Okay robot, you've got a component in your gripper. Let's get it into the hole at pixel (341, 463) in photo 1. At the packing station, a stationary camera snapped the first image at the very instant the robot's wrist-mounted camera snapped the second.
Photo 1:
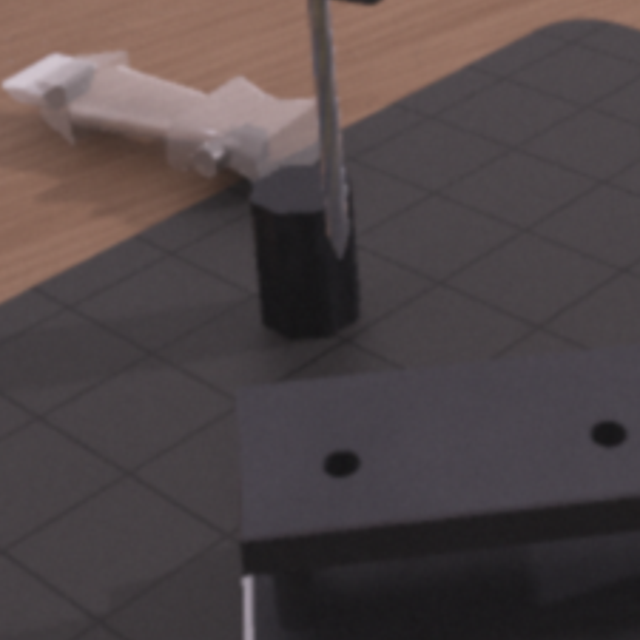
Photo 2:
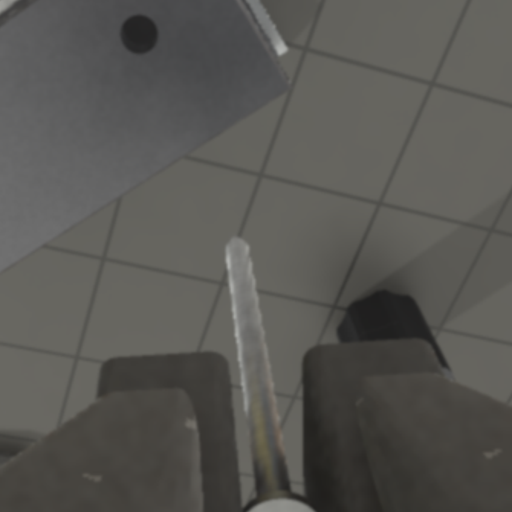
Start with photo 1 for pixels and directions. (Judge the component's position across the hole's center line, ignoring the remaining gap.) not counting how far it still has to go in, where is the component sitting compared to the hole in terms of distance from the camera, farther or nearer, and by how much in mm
farther, 24.9 mm
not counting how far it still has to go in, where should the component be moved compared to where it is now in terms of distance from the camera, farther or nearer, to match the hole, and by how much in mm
nearer, 24.9 mm
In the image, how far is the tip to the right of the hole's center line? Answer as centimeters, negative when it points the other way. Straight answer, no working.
0.20
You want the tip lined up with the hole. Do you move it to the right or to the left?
Left
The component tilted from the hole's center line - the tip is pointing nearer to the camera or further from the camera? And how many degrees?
0°
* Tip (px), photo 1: [340, 258]
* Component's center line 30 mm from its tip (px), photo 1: [323, 63]
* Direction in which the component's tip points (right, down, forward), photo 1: [0.04, 0.89, 0.45]
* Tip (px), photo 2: [235, 236]
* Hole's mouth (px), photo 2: [139, 34]
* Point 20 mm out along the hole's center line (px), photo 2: [132, 71]
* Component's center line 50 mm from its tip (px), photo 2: [272, 480]
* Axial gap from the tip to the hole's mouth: 1.18 cm
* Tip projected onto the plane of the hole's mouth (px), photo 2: [230, 203]
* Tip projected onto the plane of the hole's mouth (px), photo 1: [346, 329]
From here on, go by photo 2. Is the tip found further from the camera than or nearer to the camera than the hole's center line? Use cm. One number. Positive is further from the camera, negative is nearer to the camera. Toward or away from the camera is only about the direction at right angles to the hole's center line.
2.23
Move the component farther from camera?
No
